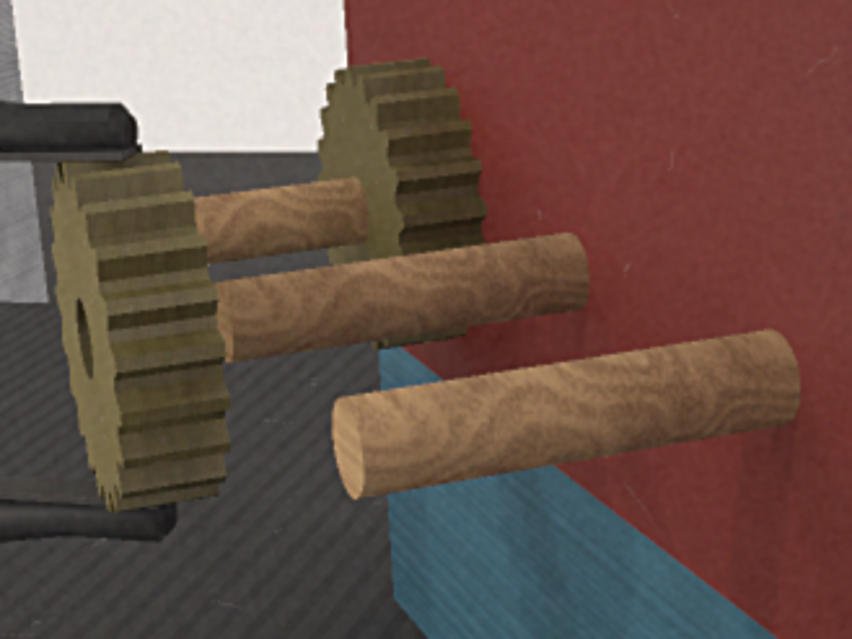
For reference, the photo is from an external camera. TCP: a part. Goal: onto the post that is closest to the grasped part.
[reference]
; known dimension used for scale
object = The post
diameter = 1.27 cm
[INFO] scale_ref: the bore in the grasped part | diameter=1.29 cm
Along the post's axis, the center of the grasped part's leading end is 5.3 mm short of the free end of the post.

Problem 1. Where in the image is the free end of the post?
(222, 322)
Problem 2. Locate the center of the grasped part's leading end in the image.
(185, 324)
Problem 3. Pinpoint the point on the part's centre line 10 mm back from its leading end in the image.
(122, 333)
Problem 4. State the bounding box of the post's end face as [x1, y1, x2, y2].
[212, 282, 233, 362]
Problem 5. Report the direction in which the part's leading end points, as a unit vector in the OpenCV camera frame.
[0.96, -0.16, 0.24]
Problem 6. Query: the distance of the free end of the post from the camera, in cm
29.2 cm
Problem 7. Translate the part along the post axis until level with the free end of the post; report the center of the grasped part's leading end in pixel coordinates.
(218, 319)
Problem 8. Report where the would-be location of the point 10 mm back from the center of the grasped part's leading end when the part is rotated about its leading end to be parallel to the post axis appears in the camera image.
(122, 333)
